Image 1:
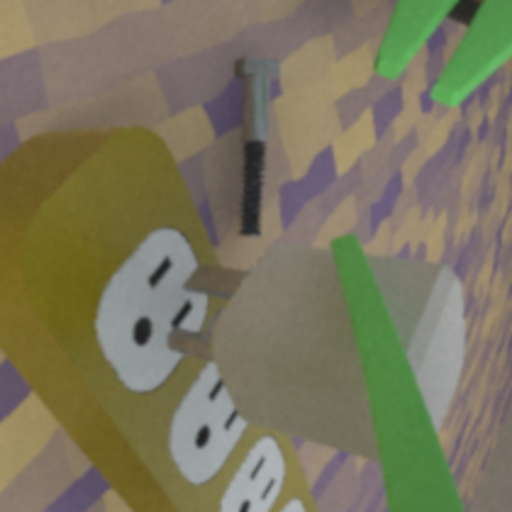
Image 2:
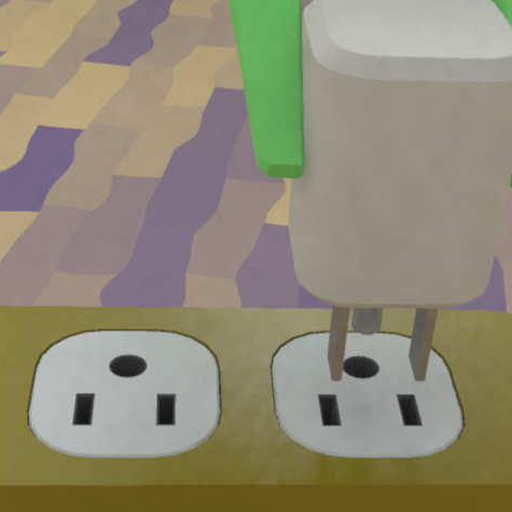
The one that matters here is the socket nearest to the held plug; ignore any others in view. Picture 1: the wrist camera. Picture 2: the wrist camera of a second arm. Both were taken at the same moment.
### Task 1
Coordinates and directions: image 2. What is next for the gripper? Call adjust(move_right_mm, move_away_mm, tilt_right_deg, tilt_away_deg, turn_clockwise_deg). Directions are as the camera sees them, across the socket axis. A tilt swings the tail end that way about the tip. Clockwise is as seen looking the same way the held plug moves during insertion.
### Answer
adjust(0.0, 0.0, 0, 0, 0)
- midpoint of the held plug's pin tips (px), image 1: [188, 317]
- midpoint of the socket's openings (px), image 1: [158, 311]
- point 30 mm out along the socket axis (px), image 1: [284, 337]
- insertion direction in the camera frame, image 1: [-0.72, -0.14, 0.68]
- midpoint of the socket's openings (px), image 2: [365, 389]
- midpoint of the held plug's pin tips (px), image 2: [370, 350]
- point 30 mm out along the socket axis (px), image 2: [387, 227]
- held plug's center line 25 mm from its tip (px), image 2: [390, 208]
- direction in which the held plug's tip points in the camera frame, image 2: [-0.04, 0.78, 0.62]
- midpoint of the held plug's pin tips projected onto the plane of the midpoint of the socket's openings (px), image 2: [365, 389]
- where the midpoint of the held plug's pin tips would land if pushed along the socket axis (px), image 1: [158, 311]
